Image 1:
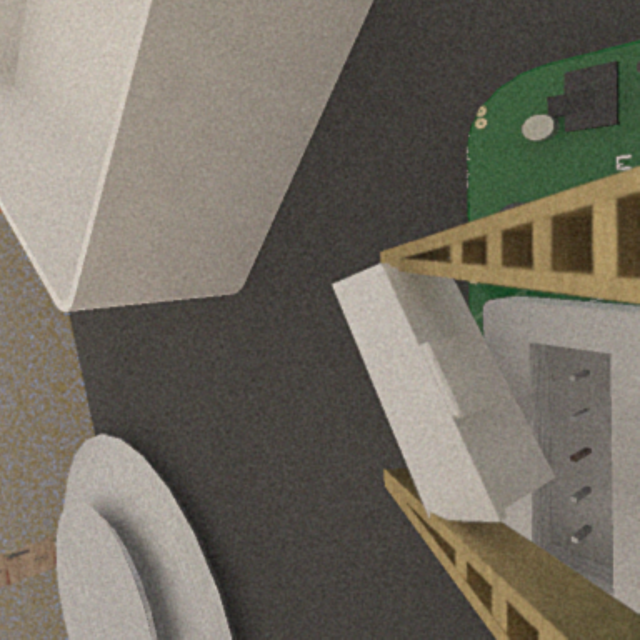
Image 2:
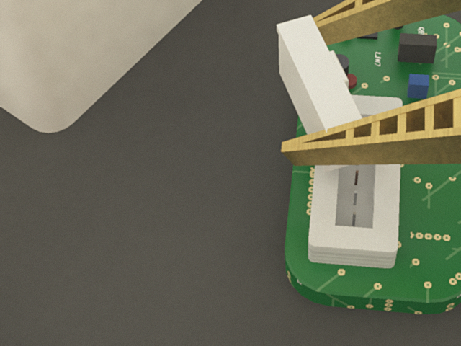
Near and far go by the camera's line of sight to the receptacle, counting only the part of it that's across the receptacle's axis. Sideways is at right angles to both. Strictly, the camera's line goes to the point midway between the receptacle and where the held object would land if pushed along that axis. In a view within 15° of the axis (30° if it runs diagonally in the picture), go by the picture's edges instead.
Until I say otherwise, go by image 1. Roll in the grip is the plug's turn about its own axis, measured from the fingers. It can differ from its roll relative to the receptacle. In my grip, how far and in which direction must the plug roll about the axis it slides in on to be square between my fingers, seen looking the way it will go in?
25° clockwise
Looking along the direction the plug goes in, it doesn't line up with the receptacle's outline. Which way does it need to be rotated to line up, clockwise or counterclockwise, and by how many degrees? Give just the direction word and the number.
clockwise 25
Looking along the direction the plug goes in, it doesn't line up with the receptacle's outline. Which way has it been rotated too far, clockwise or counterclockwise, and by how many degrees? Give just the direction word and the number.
counterclockwise 25
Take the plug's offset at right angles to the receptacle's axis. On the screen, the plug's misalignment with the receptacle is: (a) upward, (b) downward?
(a) upward
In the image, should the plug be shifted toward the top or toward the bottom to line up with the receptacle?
Toward the bottom
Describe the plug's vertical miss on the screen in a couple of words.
Too far up
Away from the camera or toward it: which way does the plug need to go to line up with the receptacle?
toward
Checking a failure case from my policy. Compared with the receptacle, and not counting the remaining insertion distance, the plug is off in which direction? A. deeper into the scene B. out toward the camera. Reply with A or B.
A
